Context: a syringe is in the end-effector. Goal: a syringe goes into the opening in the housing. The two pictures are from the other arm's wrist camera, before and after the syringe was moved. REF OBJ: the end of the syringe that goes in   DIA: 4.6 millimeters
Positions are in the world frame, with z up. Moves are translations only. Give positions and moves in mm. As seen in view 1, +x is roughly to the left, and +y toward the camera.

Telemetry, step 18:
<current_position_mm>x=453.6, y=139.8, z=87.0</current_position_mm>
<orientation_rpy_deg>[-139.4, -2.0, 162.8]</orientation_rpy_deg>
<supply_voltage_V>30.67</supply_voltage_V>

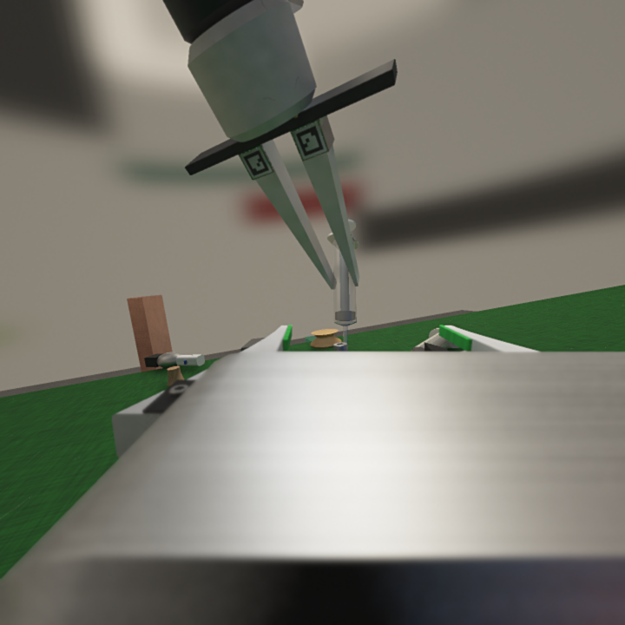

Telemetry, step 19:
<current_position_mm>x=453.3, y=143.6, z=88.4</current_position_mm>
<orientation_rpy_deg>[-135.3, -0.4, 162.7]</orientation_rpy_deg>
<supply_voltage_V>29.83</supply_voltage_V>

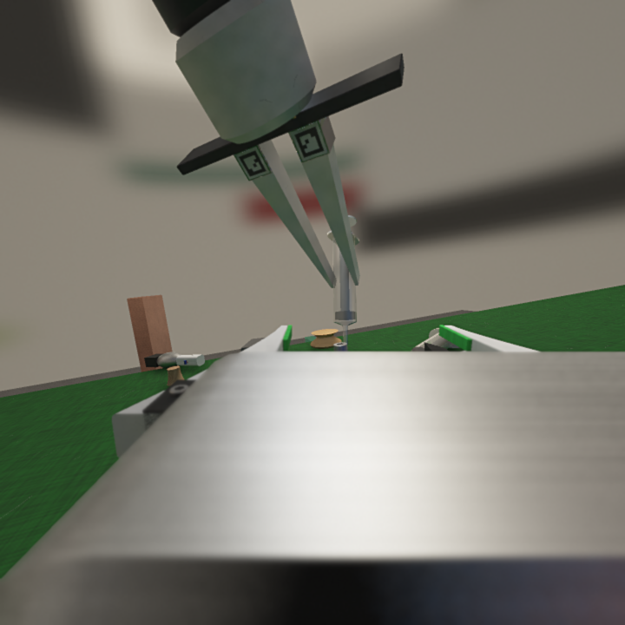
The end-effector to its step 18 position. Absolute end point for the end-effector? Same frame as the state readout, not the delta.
x=453.6, y=139.8, z=87.0
